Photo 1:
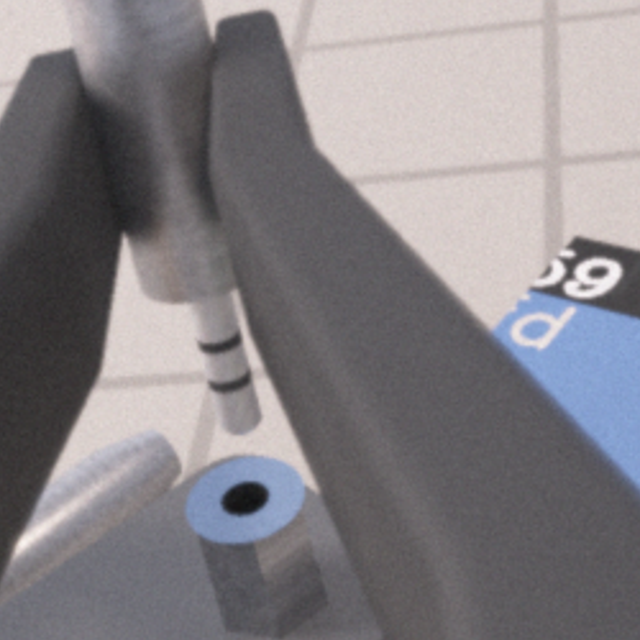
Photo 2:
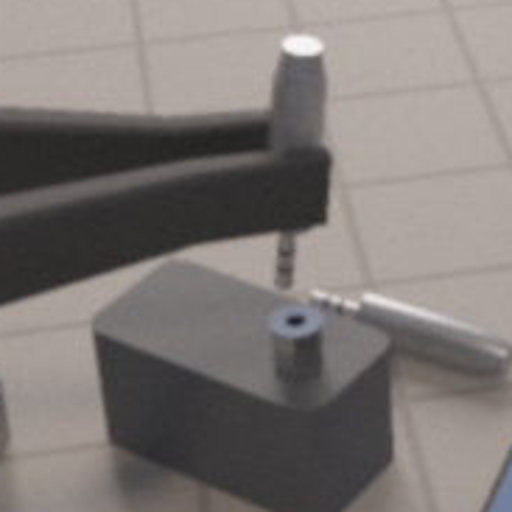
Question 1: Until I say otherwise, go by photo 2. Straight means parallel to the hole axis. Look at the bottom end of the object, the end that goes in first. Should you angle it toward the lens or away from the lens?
away

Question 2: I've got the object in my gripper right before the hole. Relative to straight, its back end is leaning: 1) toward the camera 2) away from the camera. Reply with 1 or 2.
2

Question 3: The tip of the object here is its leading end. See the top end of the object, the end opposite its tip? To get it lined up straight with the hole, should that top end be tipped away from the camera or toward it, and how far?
Toward the camera, 3 degrees.

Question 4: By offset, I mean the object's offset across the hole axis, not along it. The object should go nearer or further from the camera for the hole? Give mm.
Further, 2.2 mm.

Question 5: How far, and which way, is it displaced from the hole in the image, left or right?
1.8 mm left

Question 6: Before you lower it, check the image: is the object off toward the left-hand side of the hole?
Yes

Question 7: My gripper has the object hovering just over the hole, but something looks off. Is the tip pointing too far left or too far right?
Too far left.

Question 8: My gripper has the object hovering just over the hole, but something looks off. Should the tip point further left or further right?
Further right.

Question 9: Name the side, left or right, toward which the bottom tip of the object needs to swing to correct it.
right
